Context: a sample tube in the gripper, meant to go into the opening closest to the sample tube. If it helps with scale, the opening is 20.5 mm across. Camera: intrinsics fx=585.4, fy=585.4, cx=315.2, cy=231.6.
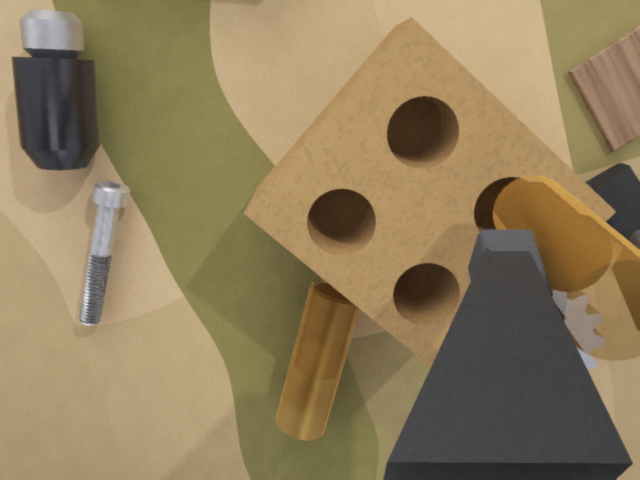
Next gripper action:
Swing the sample tube's rear end 2.9° right and 4.2° up in the image, pivoting on its tip. Move the sample tube 4.4 mm down in the image. Then push it straight in.
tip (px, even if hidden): [529, 210]
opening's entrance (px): [508, 211]
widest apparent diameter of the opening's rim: 72 px
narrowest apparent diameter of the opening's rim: 65 px
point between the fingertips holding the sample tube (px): [573, 250]
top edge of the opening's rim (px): [512, 177]
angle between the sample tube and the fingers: 28.1°
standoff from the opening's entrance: 16.3 mm
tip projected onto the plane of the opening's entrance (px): [510, 196]
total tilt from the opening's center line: 5.1°
